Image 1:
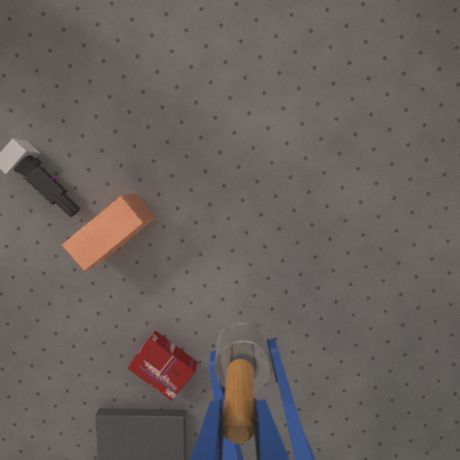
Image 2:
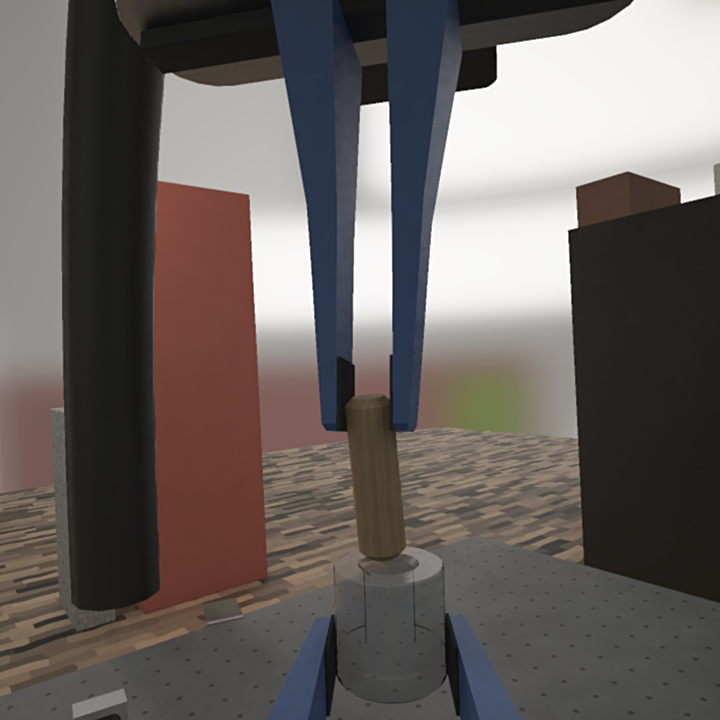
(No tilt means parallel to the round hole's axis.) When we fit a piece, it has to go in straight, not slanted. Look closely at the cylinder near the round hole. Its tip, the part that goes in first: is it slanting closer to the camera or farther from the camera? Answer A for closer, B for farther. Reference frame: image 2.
B
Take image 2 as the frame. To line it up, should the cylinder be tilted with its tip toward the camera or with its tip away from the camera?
Tilt it 4.6° with its tip toward the camera.
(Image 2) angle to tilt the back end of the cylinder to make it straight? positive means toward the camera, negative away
-4.6°
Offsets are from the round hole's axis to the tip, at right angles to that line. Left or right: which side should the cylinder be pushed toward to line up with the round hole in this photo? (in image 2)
right
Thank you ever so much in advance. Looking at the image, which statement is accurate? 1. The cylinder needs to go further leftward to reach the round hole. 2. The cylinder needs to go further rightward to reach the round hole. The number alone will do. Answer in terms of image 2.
2
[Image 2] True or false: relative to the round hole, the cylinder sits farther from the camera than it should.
True
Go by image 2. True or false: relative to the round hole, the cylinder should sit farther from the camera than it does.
False
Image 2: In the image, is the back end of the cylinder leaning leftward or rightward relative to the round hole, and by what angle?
Leftward, 3.5°
